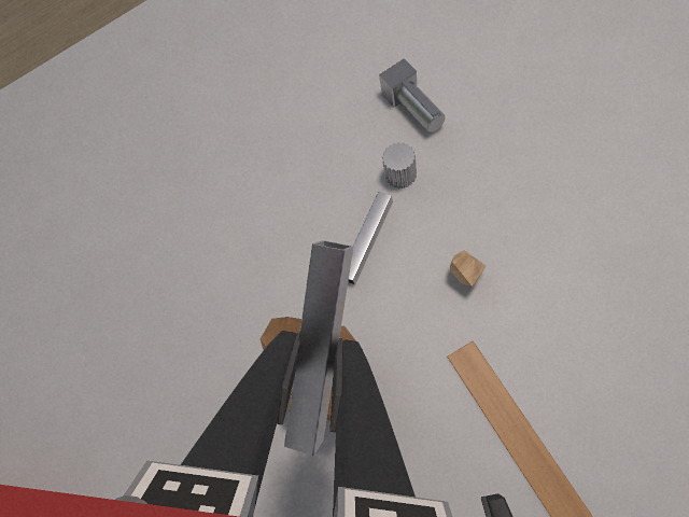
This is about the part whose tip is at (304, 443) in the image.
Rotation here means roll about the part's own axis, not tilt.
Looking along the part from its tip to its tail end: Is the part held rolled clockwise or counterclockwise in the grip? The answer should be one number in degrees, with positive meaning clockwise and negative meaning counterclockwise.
-16
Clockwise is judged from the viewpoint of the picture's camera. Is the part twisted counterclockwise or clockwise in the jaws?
Clockwise
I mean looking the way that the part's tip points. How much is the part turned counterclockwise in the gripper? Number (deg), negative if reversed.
-16
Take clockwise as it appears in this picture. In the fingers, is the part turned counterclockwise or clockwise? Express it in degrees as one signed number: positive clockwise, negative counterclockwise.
16
